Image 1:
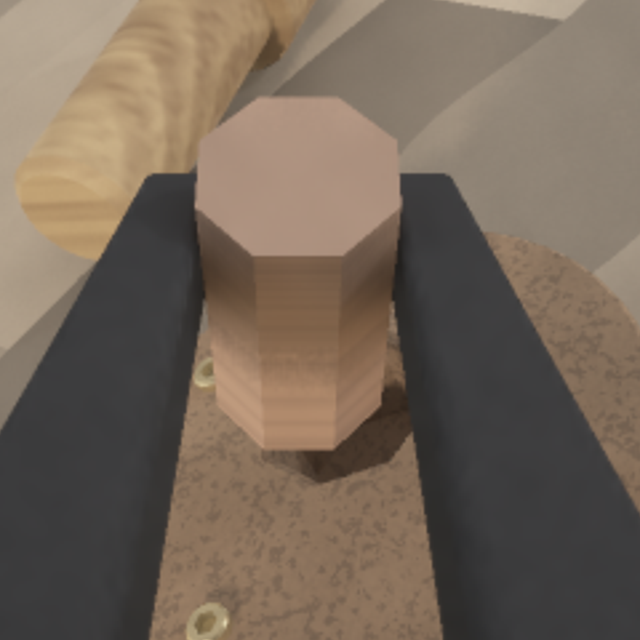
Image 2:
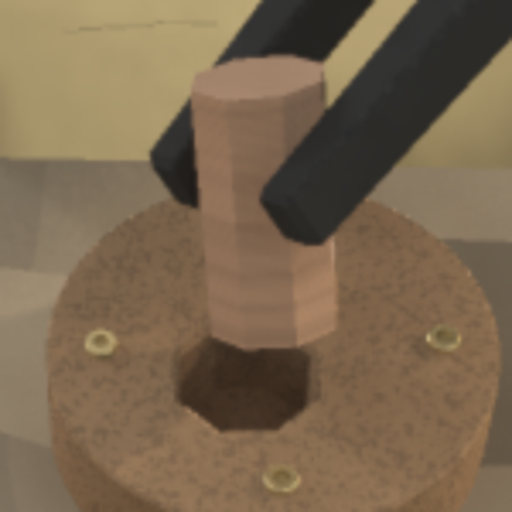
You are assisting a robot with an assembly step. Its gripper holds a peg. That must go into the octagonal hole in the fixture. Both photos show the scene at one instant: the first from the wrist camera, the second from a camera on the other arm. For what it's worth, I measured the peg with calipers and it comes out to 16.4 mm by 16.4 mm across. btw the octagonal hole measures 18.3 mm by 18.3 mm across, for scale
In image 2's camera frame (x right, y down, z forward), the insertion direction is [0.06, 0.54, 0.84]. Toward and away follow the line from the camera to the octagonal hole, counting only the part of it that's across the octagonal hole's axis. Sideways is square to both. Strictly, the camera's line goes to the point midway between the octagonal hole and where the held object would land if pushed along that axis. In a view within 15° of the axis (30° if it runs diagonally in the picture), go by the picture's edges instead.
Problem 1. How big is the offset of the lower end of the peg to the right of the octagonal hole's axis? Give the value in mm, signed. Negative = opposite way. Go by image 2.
3.3
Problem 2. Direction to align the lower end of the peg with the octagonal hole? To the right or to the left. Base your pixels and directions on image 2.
Left
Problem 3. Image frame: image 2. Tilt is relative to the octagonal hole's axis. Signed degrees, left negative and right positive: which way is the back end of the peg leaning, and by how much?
-8°
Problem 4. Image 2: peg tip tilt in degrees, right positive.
8
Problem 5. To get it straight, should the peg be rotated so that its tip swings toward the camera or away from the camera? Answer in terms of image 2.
Away from the camera
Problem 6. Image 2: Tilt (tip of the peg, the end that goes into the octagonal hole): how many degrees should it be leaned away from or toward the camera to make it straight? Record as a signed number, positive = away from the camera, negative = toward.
26°
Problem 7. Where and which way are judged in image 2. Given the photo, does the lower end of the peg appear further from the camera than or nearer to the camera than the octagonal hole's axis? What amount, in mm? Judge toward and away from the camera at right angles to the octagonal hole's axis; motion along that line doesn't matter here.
Further, 1.8 mm
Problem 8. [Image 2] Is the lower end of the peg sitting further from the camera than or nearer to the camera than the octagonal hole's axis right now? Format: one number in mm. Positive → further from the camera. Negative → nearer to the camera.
1.8
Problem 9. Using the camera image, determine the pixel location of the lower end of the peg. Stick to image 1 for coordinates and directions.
[299, 375]
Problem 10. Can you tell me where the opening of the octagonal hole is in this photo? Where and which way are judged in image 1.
[344, 401]
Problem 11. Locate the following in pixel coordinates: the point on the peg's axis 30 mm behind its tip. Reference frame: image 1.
[298, 199]
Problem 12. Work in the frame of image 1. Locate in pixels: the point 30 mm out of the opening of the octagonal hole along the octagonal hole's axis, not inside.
[223, 207]
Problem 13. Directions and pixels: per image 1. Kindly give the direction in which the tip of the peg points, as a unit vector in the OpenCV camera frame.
[0.00, 0.62, 0.78]
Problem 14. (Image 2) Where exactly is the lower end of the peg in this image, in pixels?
[274, 322]
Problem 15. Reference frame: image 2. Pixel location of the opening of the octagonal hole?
[246, 375]
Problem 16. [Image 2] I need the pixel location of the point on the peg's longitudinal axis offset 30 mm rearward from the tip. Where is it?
[259, 105]
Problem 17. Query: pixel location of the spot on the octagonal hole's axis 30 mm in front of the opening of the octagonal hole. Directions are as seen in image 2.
[256, 225]
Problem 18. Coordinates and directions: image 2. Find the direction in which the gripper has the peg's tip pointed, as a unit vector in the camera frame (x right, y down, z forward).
[0.13, 0.85, 0.51]
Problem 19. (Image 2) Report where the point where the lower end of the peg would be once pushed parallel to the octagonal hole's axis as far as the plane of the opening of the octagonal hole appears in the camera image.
[271, 366]
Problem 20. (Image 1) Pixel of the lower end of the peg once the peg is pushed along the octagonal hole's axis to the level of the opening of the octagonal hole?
[334, 430]
